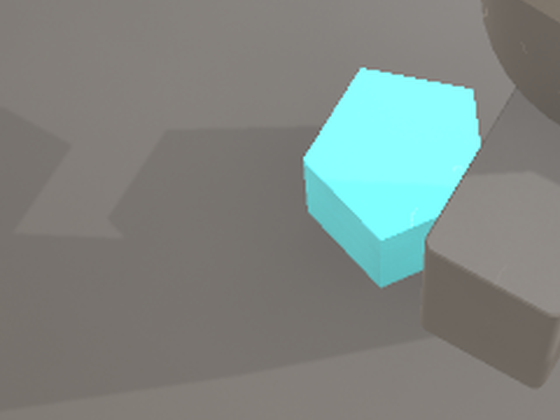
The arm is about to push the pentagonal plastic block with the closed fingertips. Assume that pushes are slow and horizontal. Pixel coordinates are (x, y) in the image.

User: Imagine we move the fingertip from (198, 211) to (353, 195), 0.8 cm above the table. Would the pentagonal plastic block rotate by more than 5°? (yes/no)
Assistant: no
